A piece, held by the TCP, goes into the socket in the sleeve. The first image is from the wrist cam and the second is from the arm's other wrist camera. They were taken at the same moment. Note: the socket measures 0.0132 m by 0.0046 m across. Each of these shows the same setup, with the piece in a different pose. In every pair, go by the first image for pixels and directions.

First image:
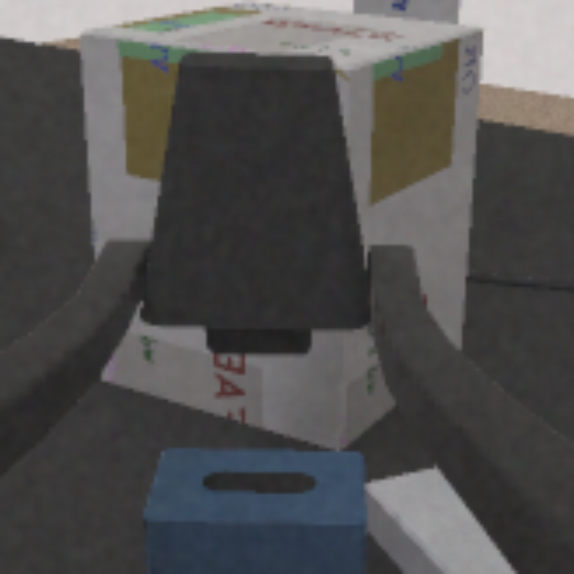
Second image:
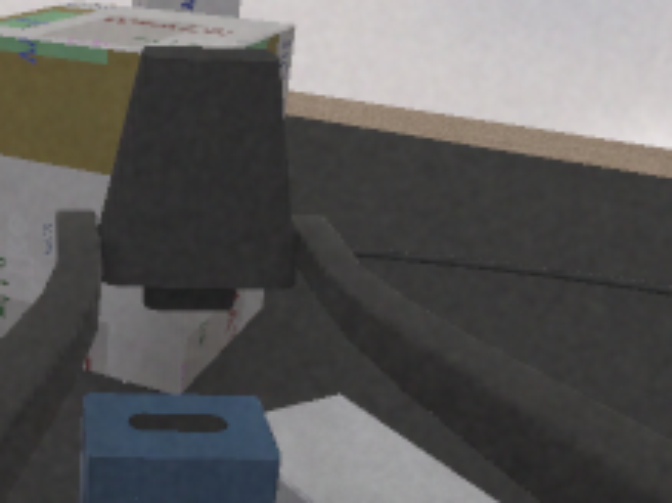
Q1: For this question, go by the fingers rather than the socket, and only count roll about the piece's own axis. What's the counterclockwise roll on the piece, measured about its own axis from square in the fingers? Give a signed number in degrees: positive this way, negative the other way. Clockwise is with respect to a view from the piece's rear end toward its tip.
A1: 0
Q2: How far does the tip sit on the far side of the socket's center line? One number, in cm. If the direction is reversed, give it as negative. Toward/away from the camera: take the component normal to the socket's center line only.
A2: 0.0
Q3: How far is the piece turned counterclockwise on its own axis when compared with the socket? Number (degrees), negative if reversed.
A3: 0
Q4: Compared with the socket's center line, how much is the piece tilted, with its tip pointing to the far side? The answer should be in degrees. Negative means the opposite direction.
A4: 0
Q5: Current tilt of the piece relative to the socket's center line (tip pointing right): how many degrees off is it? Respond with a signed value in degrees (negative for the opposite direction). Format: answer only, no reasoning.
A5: 0
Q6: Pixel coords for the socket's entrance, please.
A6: [259, 482]
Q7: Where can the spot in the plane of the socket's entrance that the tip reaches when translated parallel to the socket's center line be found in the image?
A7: [259, 482]
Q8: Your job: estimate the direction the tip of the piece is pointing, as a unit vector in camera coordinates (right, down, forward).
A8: [-0.03, 0.92, 0.40]

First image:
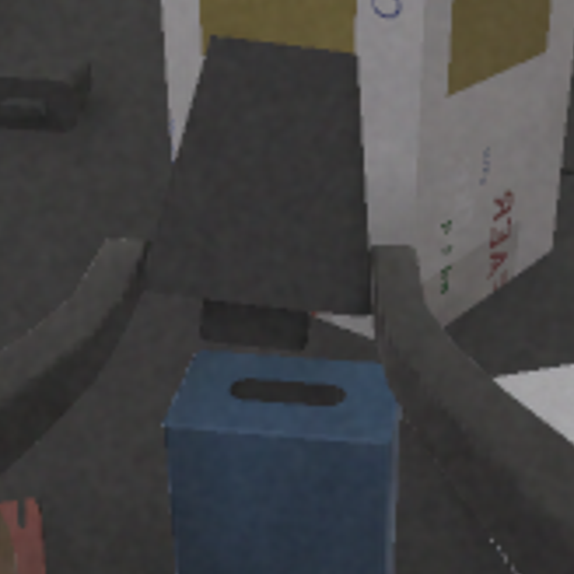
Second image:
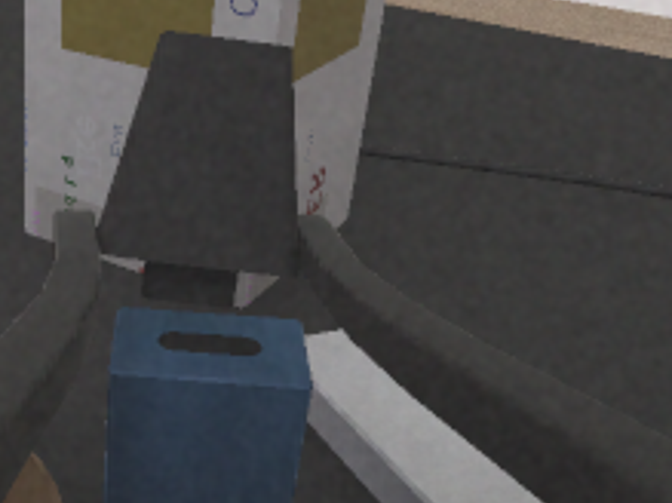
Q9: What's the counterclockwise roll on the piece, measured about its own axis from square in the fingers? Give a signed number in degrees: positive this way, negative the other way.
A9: 1
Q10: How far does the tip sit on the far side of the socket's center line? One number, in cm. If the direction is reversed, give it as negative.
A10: -0.1
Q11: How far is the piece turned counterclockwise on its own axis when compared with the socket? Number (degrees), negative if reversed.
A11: 7
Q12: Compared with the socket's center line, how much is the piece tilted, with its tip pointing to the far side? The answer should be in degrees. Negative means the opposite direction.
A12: -19
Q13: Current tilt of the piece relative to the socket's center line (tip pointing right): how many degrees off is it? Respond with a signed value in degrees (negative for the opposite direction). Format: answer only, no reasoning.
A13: -8
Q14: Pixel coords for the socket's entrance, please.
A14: [287, 392]
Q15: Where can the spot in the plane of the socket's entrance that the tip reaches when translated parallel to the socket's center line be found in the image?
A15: [254, 396]
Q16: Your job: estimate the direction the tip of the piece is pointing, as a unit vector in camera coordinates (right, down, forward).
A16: [-0.12, 0.98, 0.18]

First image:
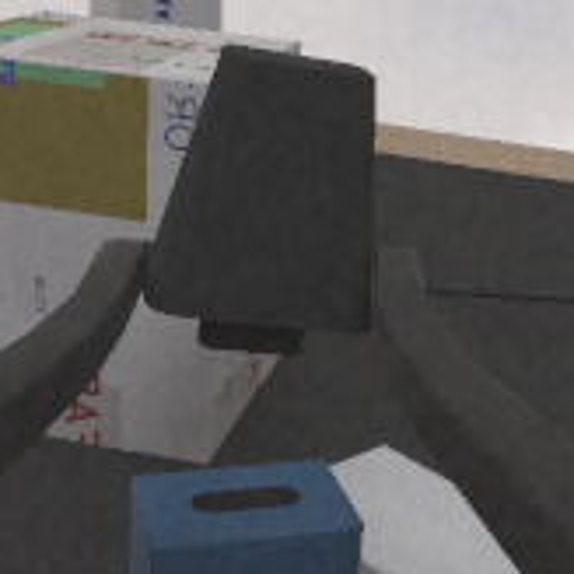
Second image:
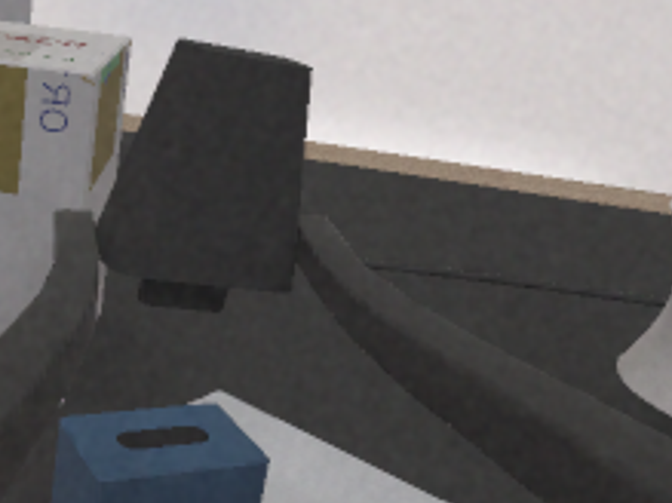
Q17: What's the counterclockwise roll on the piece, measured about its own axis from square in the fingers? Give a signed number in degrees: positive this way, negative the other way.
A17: 13
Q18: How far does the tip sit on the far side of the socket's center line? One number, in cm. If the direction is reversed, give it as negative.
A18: -0.2
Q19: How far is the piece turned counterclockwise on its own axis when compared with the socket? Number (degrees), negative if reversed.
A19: -5
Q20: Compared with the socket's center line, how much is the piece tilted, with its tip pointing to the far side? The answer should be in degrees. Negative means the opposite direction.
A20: -1
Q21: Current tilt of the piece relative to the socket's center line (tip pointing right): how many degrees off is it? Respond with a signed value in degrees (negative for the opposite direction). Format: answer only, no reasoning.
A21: -6
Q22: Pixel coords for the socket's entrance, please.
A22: [246, 499]
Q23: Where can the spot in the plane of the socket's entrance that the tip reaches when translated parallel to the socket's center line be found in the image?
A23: [239, 505]
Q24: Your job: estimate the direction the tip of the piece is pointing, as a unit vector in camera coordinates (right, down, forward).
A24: [-0.20, 0.92, 0.34]
